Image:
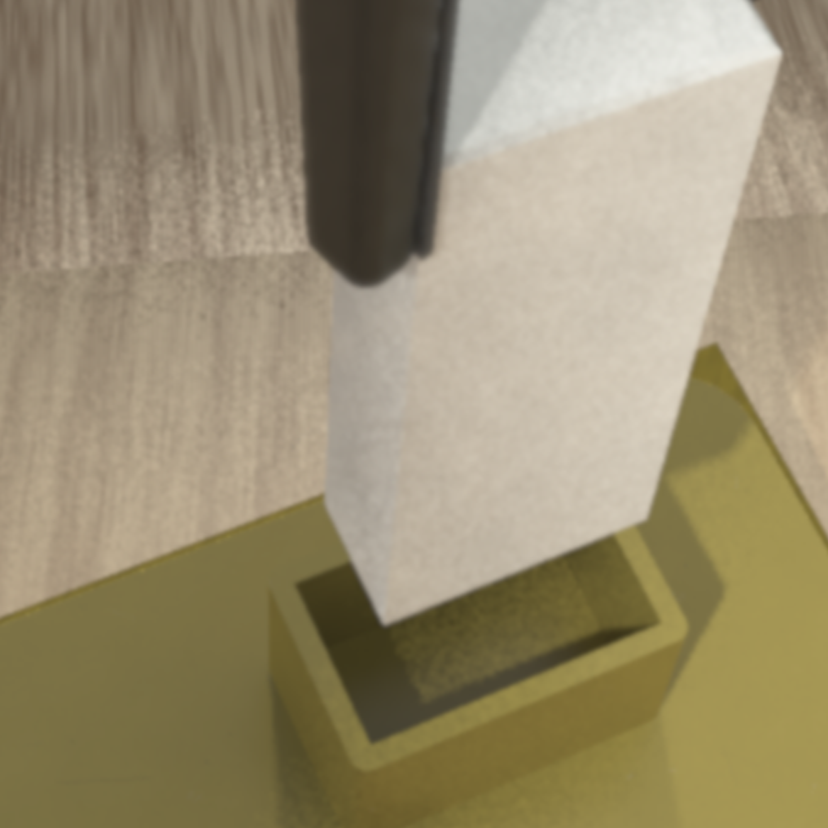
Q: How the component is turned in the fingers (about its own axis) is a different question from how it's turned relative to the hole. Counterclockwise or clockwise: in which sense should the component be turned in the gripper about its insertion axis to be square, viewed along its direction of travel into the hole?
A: Counterclockwise

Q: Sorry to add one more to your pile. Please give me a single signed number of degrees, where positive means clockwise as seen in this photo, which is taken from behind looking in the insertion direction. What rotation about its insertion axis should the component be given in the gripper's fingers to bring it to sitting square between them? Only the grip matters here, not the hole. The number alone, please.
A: -18

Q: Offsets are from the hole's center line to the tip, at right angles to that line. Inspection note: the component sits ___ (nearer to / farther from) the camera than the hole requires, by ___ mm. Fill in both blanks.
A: Nearer to, 2.2 mm

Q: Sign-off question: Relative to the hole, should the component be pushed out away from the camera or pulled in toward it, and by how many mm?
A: Out away from the camera, 2.2 mm

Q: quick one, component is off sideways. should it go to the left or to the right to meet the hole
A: to the right
